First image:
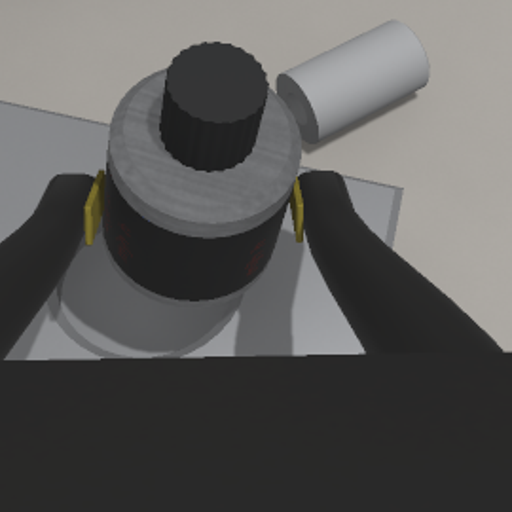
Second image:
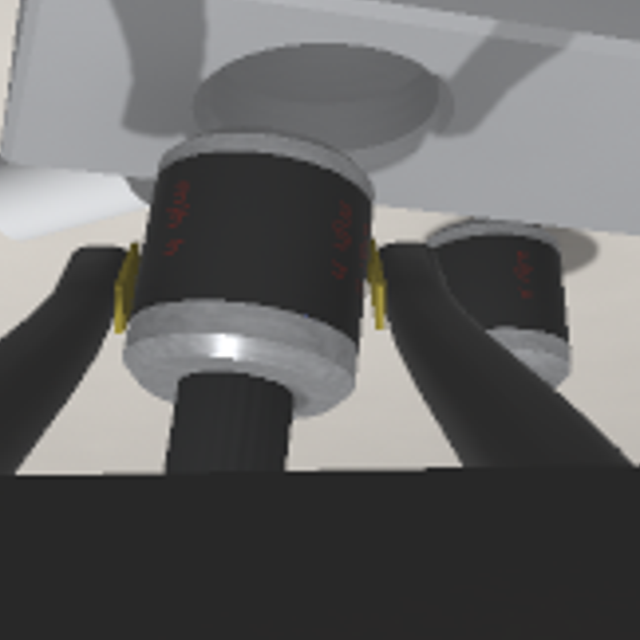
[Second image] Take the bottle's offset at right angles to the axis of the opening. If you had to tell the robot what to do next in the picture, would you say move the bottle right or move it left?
I'd say move it right.
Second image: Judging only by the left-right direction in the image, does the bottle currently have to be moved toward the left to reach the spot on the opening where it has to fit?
No
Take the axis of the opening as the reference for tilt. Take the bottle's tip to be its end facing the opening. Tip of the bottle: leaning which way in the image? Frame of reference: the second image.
Right
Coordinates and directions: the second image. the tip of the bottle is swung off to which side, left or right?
right
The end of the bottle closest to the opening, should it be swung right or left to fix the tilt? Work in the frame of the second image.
It should be swung left.
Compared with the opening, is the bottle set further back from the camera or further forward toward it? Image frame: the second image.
Further back
